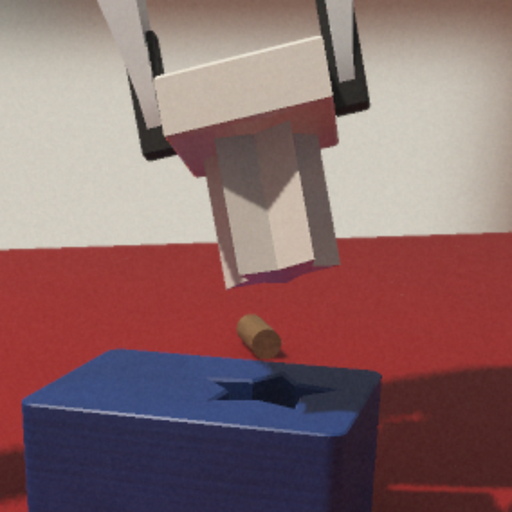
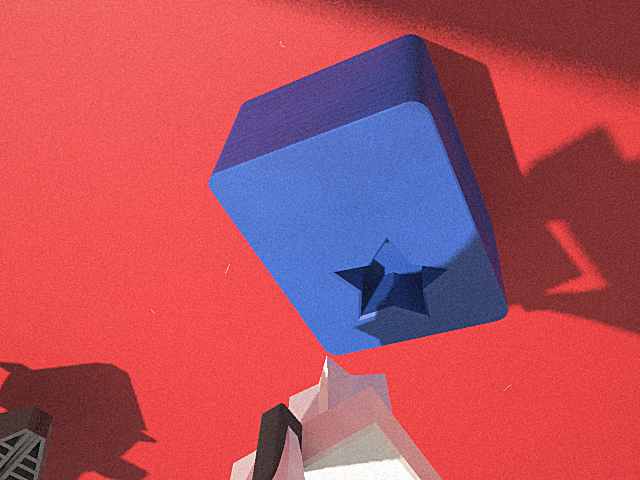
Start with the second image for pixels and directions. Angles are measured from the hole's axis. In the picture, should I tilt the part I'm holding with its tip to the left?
No
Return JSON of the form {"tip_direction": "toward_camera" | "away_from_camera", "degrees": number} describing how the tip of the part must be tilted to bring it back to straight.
{"tip_direction": "toward_camera", "degrees": 21}
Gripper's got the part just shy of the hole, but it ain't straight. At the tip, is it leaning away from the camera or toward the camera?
Away
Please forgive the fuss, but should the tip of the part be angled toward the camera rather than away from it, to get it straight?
Yes
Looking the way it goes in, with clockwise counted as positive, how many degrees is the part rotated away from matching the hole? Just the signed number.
-9
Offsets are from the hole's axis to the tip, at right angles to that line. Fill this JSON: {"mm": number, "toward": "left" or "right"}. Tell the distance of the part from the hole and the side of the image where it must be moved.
{"mm": 14.8, "toward": "right"}
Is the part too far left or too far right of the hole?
left
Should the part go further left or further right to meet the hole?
right
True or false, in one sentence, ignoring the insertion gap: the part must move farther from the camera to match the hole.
False, it must not move farther from the camera.
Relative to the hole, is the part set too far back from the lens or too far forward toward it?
Too far back from the lens, 15.5 mm.
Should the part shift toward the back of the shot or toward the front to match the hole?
Toward the front
